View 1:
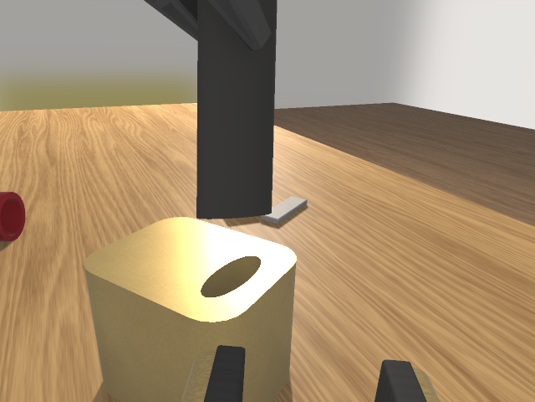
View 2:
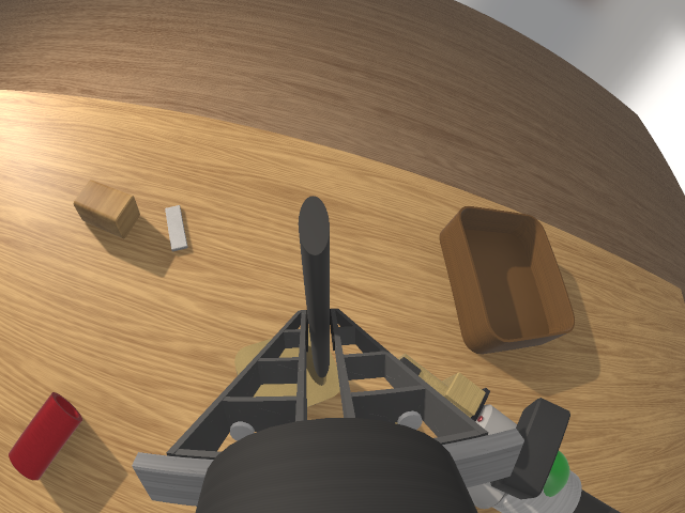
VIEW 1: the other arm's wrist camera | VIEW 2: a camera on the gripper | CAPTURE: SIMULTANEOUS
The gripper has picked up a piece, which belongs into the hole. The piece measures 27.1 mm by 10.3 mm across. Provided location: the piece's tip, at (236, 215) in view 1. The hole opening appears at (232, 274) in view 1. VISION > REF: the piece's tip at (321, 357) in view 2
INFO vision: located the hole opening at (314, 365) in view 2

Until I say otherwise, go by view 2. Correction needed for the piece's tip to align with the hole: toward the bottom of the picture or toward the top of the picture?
down

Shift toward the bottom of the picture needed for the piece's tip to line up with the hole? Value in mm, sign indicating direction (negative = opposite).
1.4

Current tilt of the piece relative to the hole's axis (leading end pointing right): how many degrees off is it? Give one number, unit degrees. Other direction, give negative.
13

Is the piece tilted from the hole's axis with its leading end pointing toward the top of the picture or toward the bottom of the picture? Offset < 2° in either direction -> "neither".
down

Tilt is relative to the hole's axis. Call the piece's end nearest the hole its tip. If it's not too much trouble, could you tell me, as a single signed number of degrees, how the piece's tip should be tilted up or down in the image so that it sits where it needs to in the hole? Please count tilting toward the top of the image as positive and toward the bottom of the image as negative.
+9°

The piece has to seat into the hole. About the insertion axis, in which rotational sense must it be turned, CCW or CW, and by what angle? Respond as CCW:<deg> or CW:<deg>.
CCW:20
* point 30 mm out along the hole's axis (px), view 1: (232, 187)
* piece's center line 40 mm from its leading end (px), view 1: (238, 81)
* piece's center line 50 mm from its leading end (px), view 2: (318, 319)
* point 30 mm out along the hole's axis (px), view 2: (324, 356)
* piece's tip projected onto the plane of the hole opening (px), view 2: (314, 363)
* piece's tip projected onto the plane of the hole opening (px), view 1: (236, 273)

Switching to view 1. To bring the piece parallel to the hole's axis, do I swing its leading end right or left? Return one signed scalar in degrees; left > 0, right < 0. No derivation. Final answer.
-1

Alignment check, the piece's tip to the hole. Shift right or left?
left
